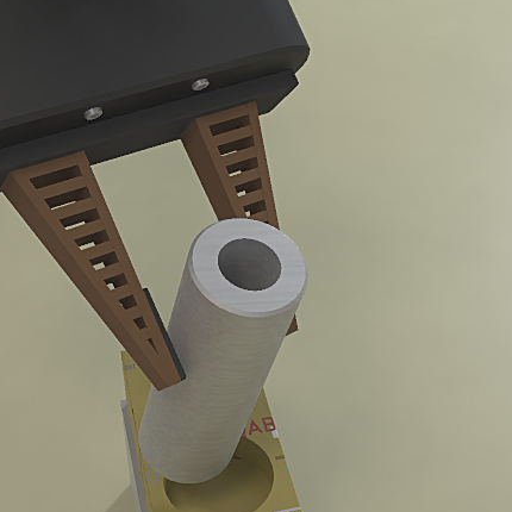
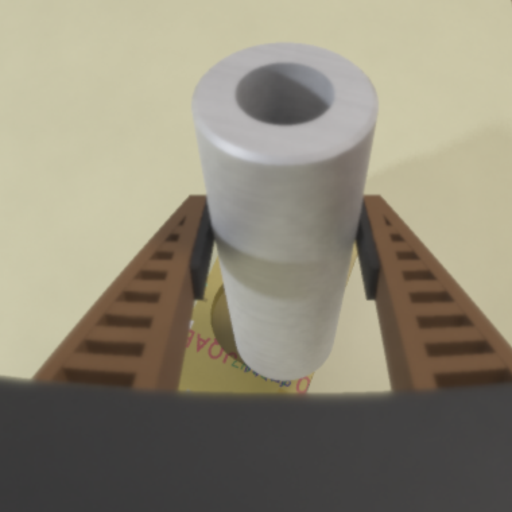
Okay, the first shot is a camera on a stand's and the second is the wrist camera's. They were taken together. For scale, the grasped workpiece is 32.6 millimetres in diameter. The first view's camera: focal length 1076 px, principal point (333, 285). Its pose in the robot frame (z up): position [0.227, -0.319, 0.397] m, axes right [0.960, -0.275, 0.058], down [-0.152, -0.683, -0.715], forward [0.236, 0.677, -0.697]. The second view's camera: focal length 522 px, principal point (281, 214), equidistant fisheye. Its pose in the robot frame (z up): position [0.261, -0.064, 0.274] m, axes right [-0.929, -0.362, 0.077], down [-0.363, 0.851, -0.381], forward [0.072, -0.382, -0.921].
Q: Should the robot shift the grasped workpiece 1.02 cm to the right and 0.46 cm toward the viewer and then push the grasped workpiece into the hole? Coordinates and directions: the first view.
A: No. Swing the grasped workpiece's rear end 11 deg to the left and 10 deg away from the viewer, pivoting on its lower end. Then make that move, and push it straight in.
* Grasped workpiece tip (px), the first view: (187, 439)
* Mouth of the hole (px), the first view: (218, 476)
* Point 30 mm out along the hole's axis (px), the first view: (217, 421)
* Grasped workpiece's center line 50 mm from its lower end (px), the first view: (214, 362)
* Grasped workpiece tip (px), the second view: (284, 333)
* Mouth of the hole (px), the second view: (263, 315)
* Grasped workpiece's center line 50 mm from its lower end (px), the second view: (284, 251)
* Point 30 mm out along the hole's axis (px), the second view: (267, 296)
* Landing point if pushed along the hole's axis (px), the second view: (281, 341)
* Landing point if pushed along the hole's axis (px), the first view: (188, 467)
